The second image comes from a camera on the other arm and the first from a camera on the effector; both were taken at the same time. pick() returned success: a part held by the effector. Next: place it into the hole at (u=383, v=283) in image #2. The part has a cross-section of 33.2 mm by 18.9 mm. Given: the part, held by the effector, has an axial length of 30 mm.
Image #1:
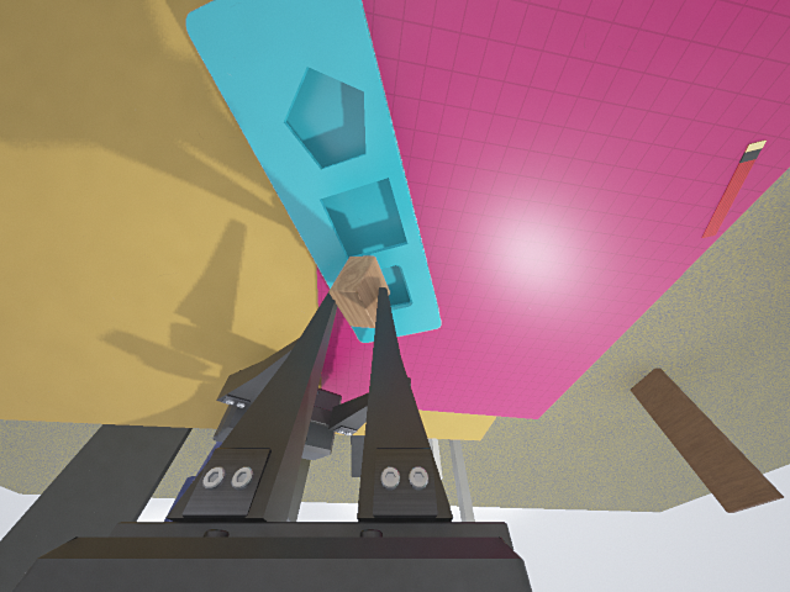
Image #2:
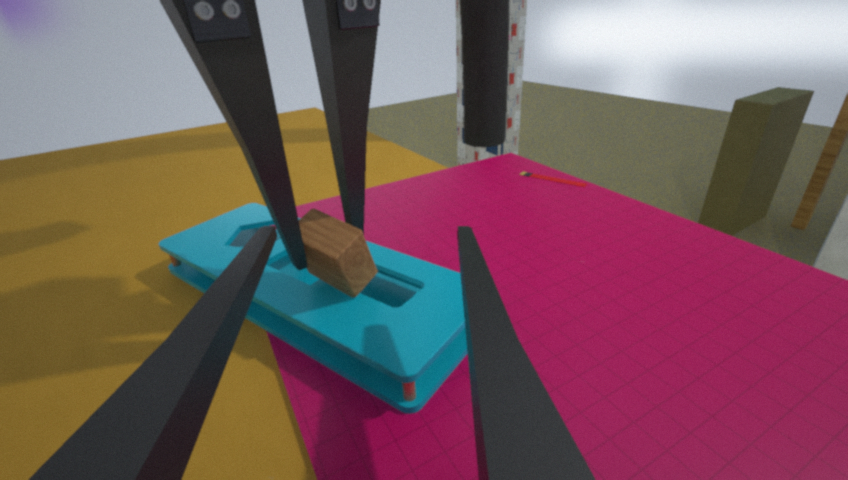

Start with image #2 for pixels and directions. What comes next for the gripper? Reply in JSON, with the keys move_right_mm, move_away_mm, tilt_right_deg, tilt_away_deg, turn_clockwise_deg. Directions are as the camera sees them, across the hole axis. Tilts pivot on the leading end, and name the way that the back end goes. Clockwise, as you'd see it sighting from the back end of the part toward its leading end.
{"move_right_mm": 18.9, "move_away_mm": -8.3, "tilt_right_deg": 10, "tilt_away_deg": 17, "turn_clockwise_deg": -2}
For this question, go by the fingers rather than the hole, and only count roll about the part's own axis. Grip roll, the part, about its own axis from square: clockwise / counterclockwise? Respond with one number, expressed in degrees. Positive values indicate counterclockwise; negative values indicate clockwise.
16
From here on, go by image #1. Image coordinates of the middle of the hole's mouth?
[391, 289]
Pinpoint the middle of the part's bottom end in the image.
[370, 275]
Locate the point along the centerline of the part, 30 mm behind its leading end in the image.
[353, 310]
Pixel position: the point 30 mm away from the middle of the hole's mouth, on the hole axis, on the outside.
[390, 318]
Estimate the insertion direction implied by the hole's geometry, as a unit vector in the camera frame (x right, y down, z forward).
[0.00, -0.62, 0.79]
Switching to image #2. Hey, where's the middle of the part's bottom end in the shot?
[342, 271]
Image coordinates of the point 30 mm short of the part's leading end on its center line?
[323, 232]
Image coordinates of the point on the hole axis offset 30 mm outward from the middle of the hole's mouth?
[376, 231]
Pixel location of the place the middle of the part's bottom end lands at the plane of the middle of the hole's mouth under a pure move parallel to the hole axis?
[344, 280]
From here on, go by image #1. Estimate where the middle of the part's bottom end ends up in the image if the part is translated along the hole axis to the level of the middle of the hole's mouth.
[371, 271]
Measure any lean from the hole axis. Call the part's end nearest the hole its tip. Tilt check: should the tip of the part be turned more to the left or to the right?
left
